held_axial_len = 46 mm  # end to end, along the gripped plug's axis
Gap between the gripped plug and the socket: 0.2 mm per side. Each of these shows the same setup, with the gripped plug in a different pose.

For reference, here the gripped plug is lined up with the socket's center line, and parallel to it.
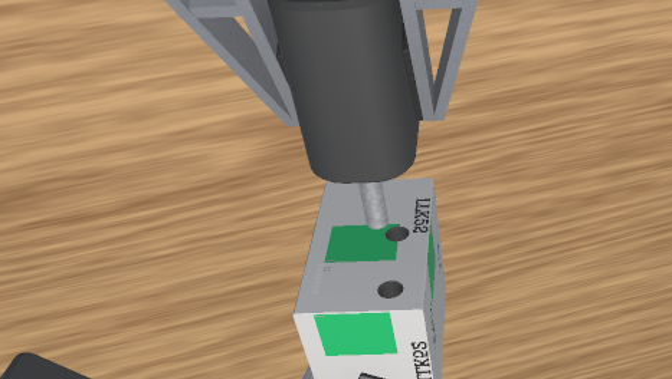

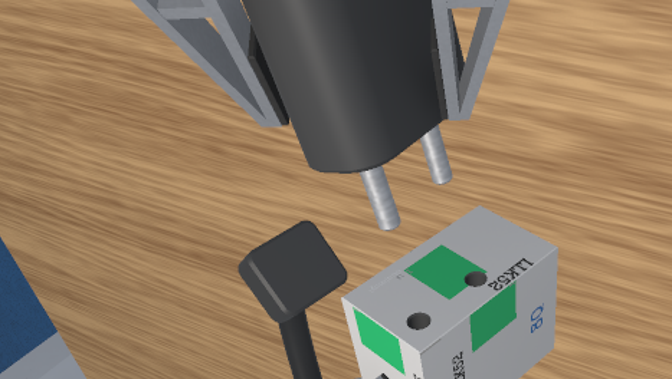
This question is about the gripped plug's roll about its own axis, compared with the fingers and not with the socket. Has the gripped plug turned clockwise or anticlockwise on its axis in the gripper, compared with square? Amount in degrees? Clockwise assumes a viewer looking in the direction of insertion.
clockwise, 31 degrees
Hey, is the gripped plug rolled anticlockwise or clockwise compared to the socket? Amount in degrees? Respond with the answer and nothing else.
anticlockwise, 14 degrees
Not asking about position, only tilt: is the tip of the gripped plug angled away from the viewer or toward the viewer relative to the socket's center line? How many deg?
toward, 12 degrees
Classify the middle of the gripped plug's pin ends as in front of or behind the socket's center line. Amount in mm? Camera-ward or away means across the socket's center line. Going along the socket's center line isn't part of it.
in front, 3.1 mm
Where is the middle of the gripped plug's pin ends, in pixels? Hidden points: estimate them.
[418, 202]
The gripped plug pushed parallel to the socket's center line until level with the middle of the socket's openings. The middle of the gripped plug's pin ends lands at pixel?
[432, 310]

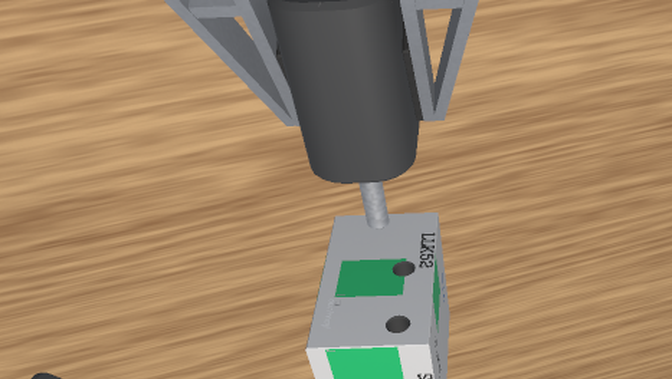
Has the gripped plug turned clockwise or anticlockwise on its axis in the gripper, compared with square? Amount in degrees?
0 degrees
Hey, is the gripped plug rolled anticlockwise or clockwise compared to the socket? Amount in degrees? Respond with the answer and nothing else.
0 degrees
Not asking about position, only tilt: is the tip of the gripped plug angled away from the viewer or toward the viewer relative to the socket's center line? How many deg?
0 degrees
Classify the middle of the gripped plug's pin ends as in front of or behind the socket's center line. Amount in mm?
in front, 0.1 mm
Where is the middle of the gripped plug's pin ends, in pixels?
[383, 195]
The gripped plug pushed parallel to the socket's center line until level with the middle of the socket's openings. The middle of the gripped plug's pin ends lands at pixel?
[401, 295]
